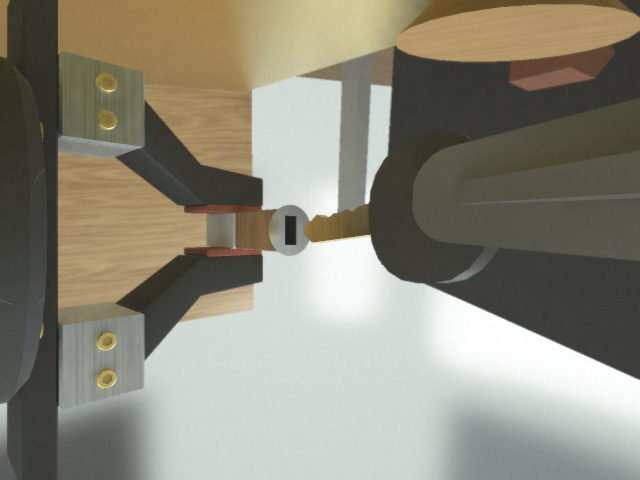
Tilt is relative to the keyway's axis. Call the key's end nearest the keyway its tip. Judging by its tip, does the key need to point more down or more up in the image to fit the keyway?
up
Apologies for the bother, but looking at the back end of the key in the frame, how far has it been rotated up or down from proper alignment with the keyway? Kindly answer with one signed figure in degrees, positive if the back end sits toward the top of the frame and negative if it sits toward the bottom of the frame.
+6°
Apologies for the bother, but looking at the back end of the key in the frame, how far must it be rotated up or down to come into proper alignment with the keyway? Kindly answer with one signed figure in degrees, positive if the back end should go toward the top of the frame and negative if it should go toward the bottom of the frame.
-6°
